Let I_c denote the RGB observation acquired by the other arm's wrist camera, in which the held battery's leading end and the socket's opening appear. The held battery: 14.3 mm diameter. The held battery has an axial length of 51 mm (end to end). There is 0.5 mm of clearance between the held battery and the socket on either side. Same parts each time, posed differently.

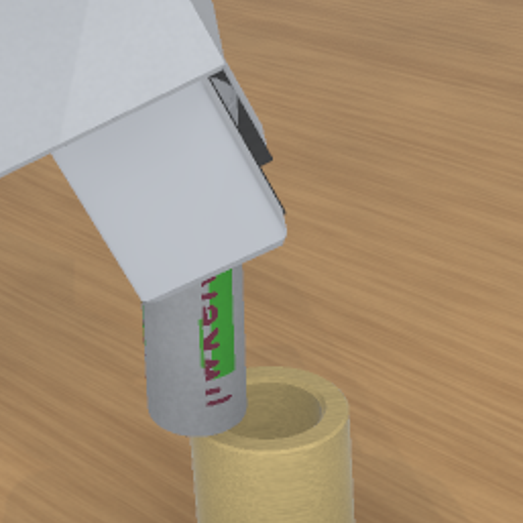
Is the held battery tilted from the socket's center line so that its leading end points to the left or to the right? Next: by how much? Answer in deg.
left, 2°
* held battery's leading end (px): (197, 407)
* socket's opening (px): (267, 406)
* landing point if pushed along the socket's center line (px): (197, 411)

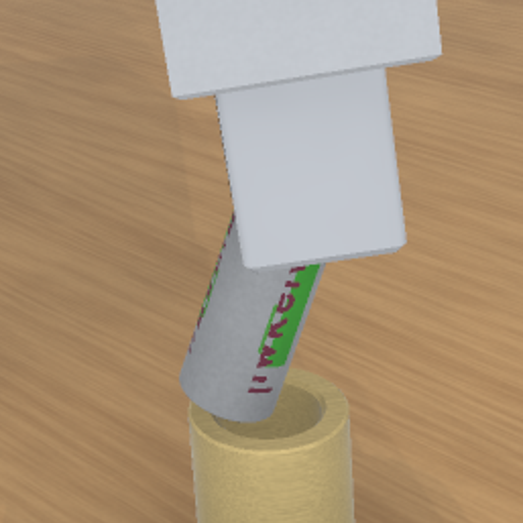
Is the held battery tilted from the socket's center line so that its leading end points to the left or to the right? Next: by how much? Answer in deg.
left, 20°
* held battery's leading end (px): (226, 393)
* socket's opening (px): (267, 406)
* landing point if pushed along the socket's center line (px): (227, 407)

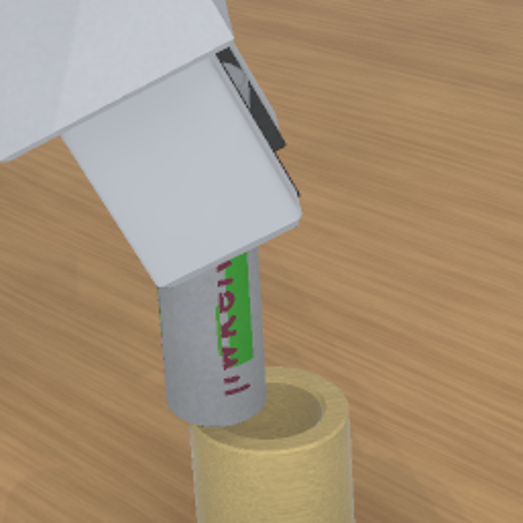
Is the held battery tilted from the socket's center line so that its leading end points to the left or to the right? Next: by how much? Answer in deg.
0°
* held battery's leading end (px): (216, 398)
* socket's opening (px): (267, 406)
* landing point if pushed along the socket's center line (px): (217, 415)

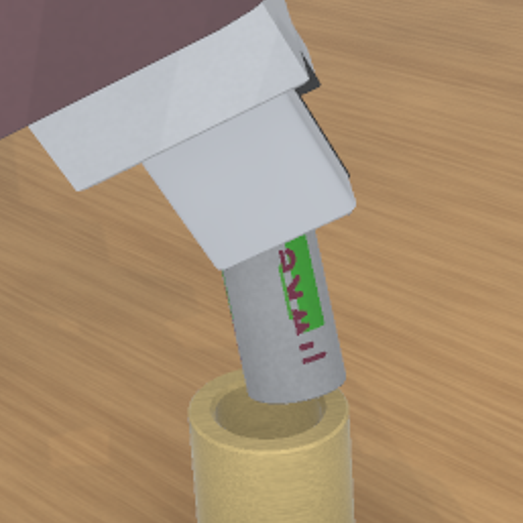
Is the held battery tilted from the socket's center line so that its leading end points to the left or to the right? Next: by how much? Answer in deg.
right, 8°
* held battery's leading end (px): (297, 387)
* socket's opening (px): (267, 406)
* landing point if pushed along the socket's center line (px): (298, 403)

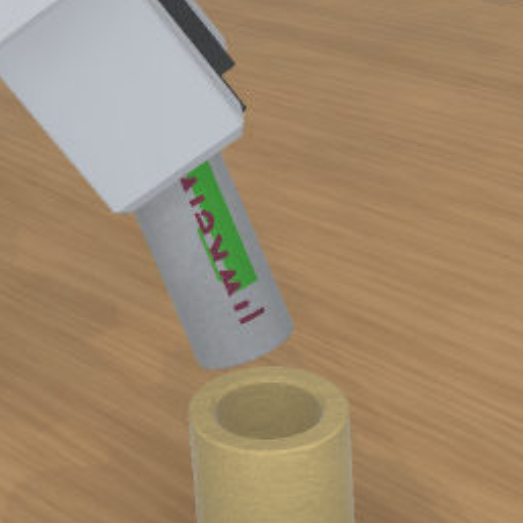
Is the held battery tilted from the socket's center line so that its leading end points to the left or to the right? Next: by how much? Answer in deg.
right, 19°
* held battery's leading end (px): (247, 346)
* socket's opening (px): (267, 406)
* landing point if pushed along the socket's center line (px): (253, 428)

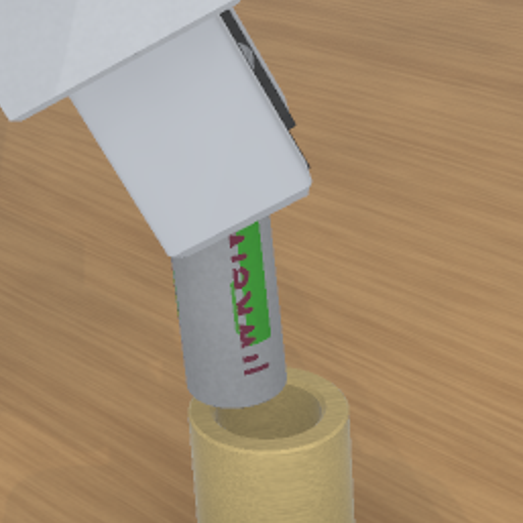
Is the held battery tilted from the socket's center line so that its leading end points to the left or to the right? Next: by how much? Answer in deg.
right, 2°
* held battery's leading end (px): (236, 382)
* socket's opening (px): (267, 406)
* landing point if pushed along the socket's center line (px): (239, 411)

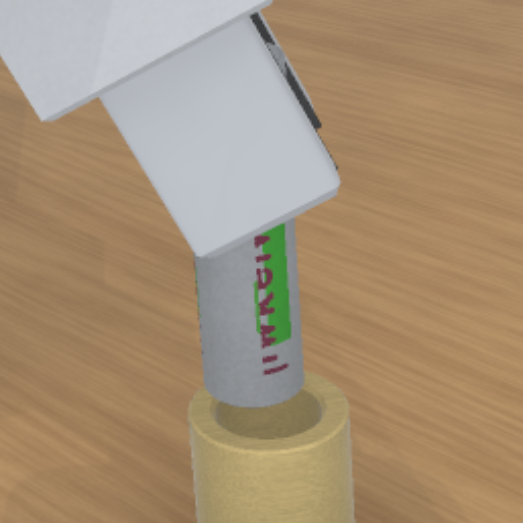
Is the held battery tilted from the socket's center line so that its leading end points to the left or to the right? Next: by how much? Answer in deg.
0°
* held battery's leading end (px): (254, 382)
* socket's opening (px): (267, 406)
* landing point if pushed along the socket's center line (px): (255, 407)

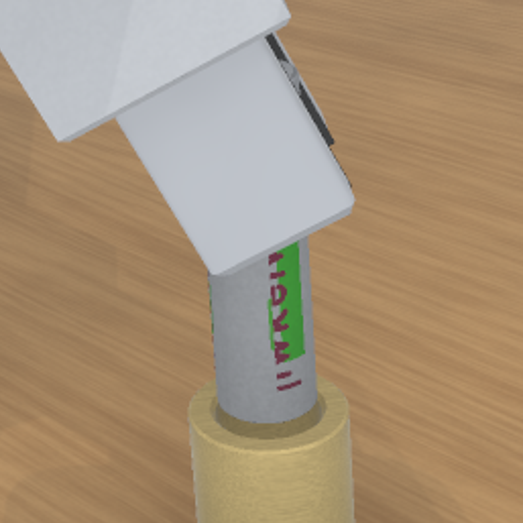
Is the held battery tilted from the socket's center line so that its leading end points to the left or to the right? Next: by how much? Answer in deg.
0°
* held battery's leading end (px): (267, 398)
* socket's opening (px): (267, 406)
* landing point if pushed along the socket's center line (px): (267, 406)
